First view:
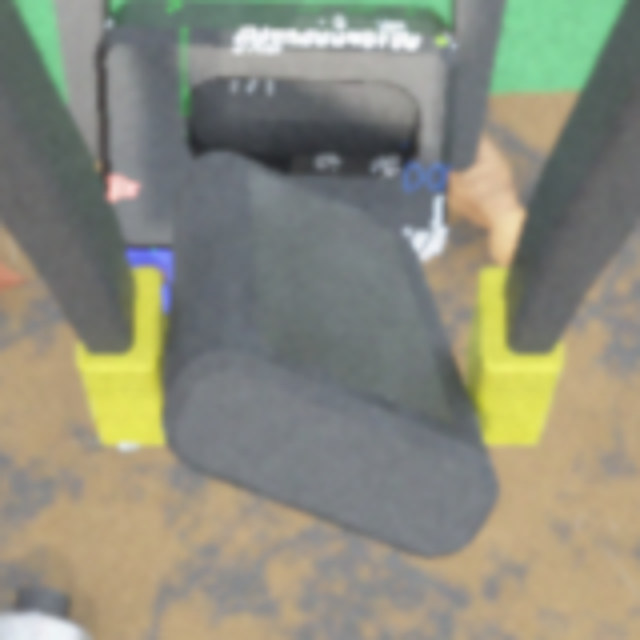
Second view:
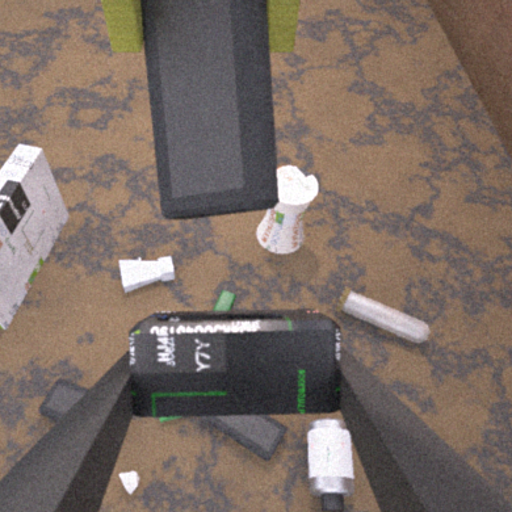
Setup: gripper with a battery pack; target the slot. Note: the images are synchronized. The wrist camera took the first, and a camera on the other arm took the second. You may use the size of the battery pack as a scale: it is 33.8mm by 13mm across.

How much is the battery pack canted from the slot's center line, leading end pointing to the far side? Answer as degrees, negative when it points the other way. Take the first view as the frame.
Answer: 2
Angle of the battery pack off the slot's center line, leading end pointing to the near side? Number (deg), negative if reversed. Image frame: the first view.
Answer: -2
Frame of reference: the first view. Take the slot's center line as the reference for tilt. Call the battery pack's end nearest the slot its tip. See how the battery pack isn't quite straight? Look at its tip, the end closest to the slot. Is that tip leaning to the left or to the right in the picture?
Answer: Left
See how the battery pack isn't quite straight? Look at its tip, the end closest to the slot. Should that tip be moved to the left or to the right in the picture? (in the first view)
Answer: Right
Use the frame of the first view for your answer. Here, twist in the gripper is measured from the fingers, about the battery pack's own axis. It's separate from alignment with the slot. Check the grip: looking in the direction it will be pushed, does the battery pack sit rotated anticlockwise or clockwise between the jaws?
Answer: It sits rotated clockwise between the jaws.
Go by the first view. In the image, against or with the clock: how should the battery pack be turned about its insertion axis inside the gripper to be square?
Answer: against the clock
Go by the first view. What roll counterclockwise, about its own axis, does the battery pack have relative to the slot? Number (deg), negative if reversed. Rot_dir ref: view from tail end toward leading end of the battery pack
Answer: -23
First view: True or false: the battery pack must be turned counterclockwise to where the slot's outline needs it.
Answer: True
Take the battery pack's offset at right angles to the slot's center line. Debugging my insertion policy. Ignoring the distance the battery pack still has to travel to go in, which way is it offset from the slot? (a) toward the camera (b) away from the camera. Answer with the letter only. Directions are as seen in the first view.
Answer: b
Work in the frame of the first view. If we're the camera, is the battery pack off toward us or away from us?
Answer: away from us
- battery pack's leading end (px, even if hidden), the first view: [297, 232]
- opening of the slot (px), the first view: [302, 130]
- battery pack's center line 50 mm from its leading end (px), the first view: [320, 377]
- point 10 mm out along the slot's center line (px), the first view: [301, 150]
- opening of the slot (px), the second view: [220, 316]
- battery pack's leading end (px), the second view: [219, 213]
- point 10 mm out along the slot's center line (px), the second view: [219, 279]
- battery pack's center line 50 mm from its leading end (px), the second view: [202, 18]
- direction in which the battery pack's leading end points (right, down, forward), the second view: [0.08, 0.99, 0.14]
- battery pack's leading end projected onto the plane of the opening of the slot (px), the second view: [221, 314]
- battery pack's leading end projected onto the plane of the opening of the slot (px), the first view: [299, 168]
